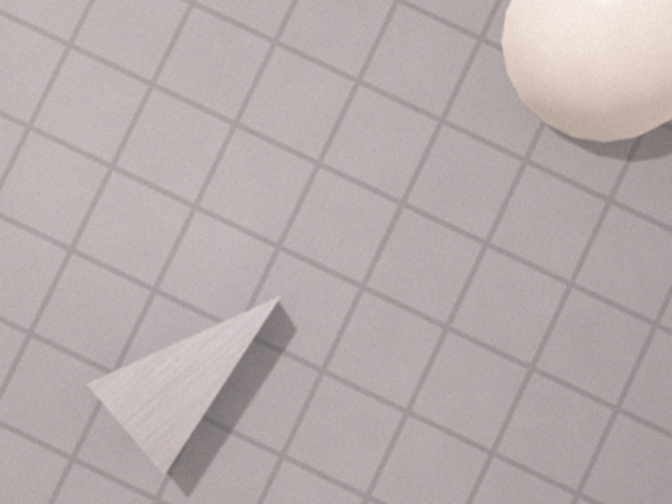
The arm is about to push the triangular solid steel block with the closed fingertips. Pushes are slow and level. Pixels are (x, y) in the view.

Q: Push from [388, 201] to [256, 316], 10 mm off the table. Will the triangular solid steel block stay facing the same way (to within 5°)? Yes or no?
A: Yes
